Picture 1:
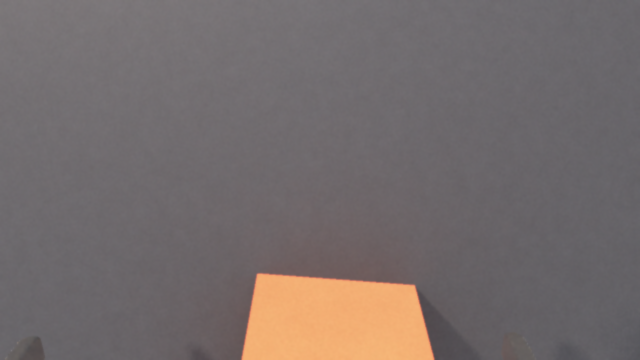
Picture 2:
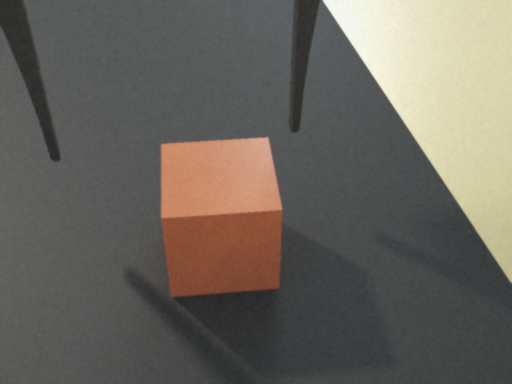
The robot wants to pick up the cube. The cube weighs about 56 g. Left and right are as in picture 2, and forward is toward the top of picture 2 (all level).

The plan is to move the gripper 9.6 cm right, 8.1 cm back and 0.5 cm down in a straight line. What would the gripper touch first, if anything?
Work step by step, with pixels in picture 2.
Path of the gripper's tip: (178, 142) to (475, 320)
Height above the table: 3.5 cm to 3.0 cm
After 5.5 cm, a finger hits the cube at (162, 217).
Answer: The cube
